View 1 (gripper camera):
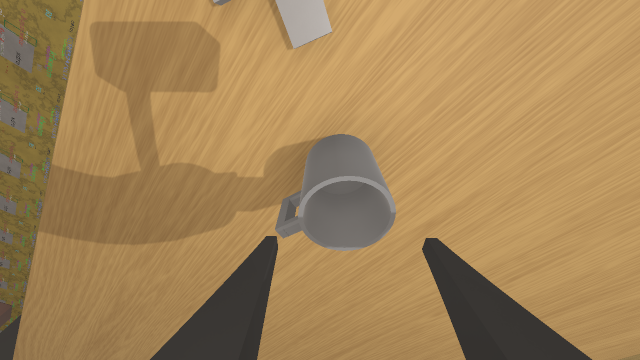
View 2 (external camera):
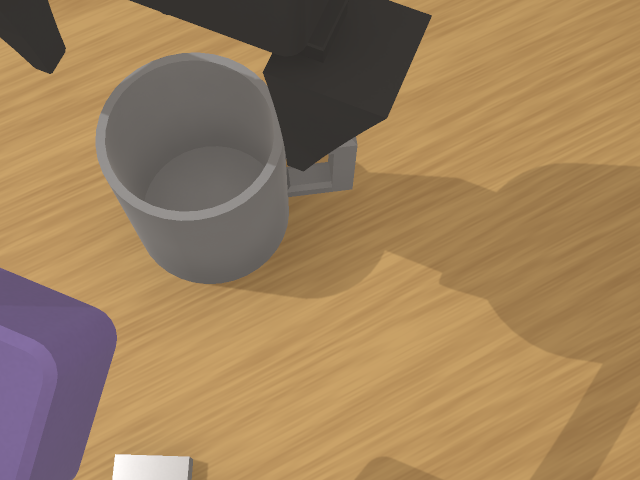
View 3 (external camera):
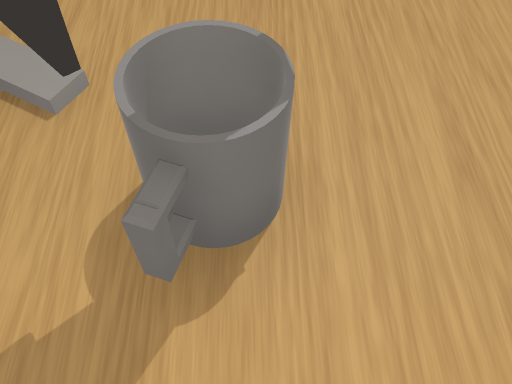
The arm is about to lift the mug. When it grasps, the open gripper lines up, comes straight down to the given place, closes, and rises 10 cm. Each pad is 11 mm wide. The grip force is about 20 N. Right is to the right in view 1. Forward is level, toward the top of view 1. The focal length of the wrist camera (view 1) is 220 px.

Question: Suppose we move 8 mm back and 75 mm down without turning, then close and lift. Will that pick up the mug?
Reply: Yes
